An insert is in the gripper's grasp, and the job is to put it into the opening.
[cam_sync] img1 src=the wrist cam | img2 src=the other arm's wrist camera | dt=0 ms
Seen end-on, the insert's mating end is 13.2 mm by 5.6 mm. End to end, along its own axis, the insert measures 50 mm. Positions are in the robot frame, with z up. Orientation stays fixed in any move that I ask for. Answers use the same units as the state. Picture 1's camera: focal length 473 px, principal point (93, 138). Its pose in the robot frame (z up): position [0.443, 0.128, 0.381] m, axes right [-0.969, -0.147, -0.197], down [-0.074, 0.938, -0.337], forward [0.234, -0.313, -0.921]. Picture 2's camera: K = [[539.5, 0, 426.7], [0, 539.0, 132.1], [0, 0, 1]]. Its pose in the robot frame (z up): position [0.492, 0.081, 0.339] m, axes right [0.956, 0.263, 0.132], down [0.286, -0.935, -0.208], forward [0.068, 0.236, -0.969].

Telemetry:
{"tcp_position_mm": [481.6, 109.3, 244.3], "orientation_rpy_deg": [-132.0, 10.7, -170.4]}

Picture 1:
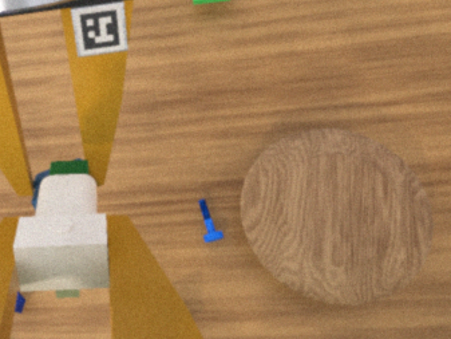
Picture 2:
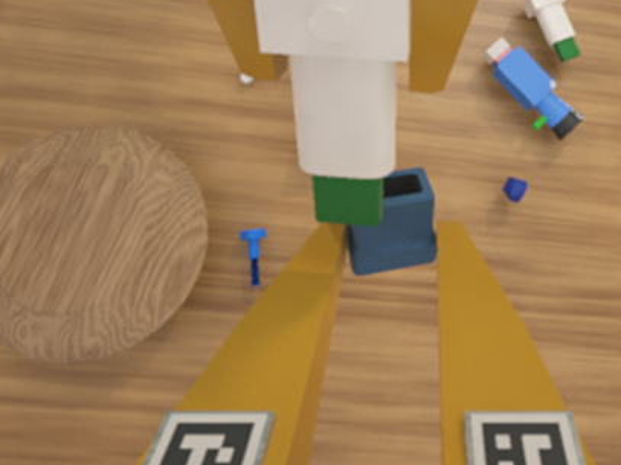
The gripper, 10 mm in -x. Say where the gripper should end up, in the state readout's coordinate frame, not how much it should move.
[471.6, 109.3, 244.3]
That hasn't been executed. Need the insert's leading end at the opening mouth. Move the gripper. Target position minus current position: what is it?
[7.1, 10.7, -19.1]
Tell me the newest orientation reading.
[-132.0, 10.7, -170.4]
